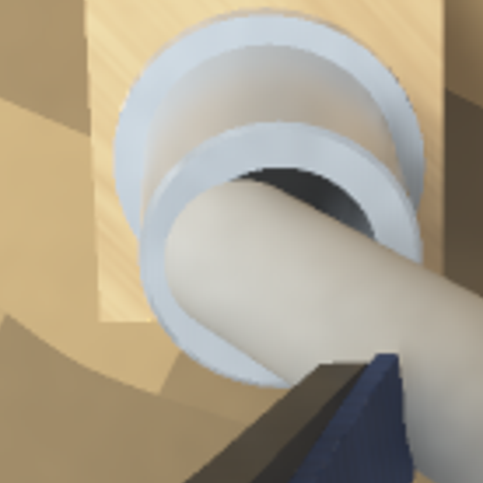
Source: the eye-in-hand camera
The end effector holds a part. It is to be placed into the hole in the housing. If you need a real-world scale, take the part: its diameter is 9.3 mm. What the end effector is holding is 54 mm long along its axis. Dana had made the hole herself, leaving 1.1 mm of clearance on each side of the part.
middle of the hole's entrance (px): (282, 258)
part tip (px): (239, 256)
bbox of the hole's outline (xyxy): [185, 168, 377, 347]
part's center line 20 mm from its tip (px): (374, 337)
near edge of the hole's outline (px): (274, 167)
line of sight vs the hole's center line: 16°
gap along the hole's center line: 3.7 mm
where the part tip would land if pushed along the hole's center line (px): (238, 240)
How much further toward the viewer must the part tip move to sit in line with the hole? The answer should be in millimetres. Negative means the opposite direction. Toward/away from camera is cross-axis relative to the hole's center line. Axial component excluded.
-1.4
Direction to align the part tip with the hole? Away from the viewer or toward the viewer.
away
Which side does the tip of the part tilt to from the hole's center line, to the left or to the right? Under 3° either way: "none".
left
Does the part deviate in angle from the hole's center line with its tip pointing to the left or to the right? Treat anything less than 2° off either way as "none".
left
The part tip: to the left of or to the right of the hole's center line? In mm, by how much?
left, 2.5 mm
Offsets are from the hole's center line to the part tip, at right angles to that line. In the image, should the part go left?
No
